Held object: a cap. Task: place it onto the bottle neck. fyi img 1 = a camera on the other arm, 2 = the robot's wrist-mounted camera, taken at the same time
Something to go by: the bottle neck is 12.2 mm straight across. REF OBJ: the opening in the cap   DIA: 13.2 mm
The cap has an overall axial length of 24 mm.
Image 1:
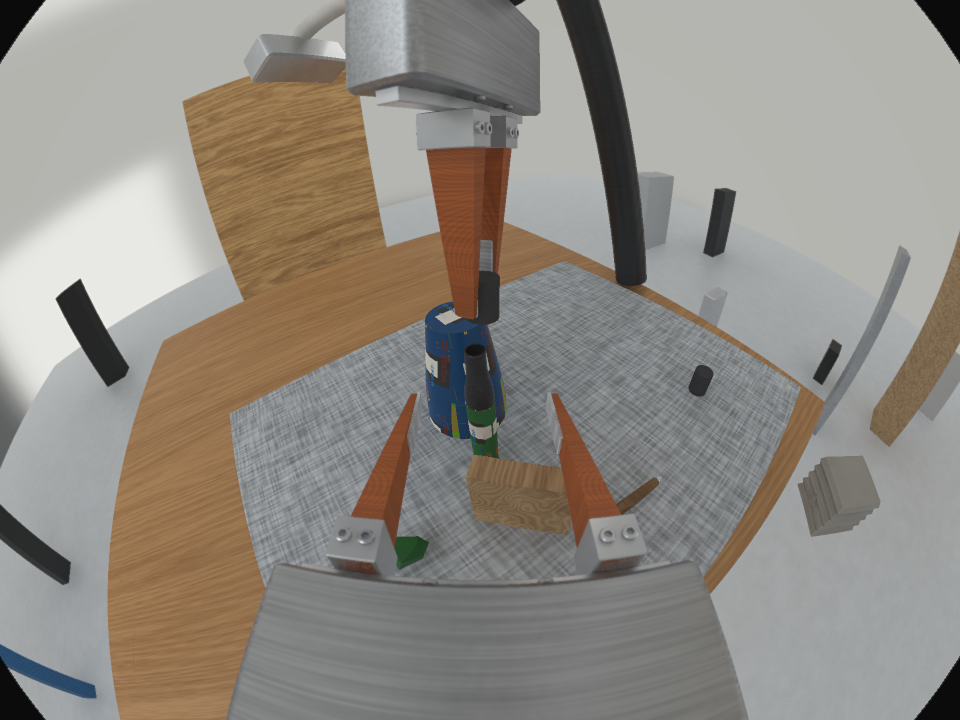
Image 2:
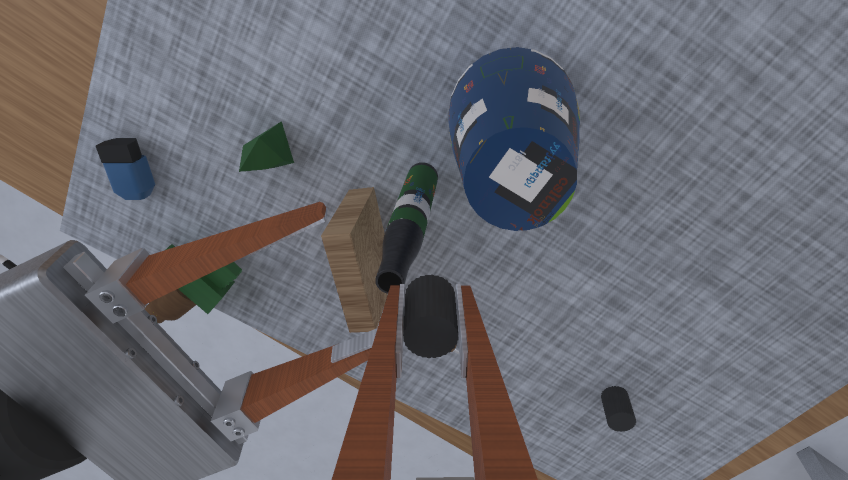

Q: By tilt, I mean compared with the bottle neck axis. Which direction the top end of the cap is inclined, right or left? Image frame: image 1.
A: It is inclined to the right.
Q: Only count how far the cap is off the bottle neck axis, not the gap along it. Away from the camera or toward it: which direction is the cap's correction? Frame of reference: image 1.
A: Toward the camera.
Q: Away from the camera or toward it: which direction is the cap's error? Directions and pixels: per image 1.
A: Away from the camera.
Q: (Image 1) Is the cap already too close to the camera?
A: No
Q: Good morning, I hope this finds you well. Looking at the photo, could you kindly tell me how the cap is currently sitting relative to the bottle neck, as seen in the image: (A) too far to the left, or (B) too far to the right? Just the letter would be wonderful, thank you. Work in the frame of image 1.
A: B
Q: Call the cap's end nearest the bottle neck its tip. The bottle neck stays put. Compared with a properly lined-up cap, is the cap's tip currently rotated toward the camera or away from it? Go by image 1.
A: The tip is rotated 5.8° toward the camera.
